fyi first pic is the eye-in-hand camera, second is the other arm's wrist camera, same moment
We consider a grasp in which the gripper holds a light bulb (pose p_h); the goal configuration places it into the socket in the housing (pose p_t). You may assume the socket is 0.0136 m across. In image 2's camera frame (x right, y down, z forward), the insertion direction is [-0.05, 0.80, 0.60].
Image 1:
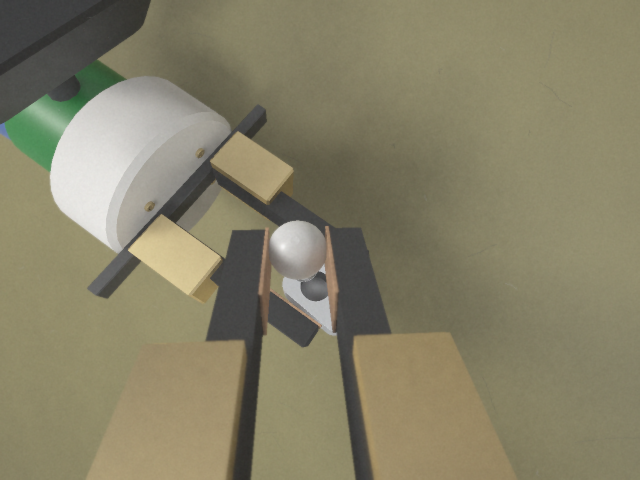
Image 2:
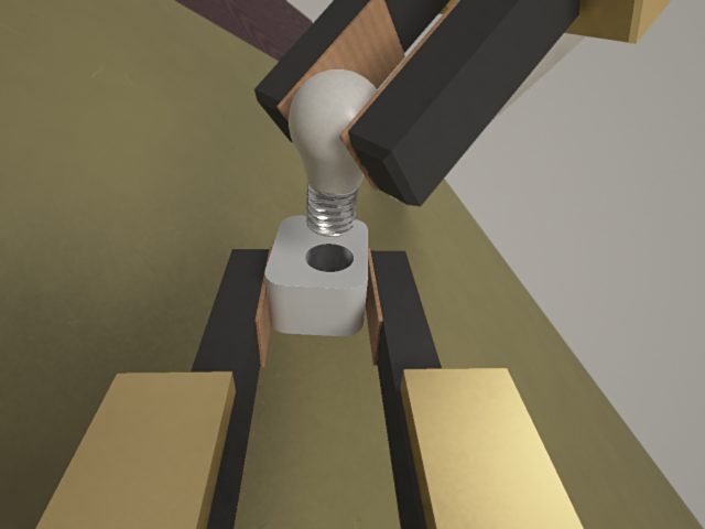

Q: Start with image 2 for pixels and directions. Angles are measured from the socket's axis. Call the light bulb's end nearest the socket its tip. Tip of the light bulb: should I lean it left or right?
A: Right.
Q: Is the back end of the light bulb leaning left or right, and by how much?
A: Right, 3°
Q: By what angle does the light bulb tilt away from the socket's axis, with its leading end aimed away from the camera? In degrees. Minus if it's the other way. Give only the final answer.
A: 4
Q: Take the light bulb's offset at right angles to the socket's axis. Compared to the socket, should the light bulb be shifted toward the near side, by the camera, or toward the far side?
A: Toward the far side, 6.9 mm.
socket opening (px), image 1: (315, 285)
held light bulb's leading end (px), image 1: (303, 268)
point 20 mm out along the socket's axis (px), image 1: (317, 275)
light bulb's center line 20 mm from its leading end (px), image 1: (299, 254)
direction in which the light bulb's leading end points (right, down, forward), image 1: [0.04, 0.32, 0.95]
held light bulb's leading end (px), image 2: (330, 223)
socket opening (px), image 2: (329, 257)
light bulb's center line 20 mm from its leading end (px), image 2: (336, 146)
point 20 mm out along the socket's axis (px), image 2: (330, 192)
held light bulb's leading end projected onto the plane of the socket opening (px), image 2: (329, 272)
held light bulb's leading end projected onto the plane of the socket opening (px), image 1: (303, 276)
